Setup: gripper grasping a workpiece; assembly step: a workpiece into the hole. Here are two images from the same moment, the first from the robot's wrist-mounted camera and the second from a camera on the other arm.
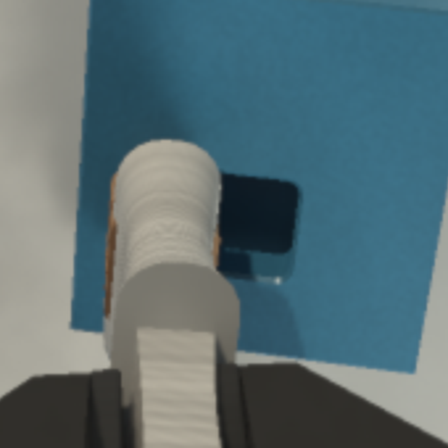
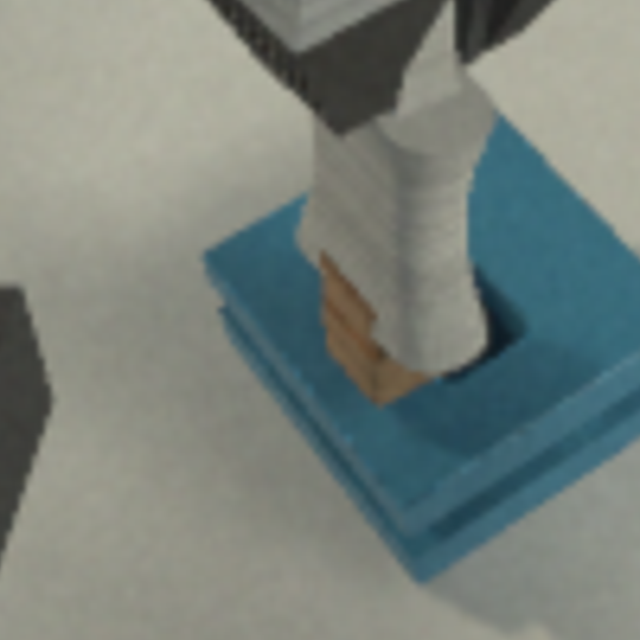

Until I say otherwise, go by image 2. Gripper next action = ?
Swing the workpiece's tail end 6° to the left and 6° nearer to the camera, pivoting on its tip. Shift the workpiece 7 mm to the right and 4 mm further from the camera. Then guide it straight in.
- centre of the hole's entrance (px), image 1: [240, 227]
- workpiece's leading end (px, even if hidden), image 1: [158, 220]
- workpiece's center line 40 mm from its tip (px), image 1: [168, 409]
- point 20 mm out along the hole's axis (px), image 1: [221, 318]
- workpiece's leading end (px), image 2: [391, 356]
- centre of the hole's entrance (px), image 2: [460, 321]
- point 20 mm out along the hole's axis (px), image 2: [444, 203]
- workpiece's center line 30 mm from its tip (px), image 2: [387, 138]
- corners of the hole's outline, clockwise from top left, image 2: [387, 313], [472, 261], [533, 329], [446, 384]
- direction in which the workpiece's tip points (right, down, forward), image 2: [-0.06, 0.68, 0.73]
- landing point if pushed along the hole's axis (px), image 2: [392, 362]
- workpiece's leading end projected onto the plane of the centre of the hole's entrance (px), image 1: [159, 215]
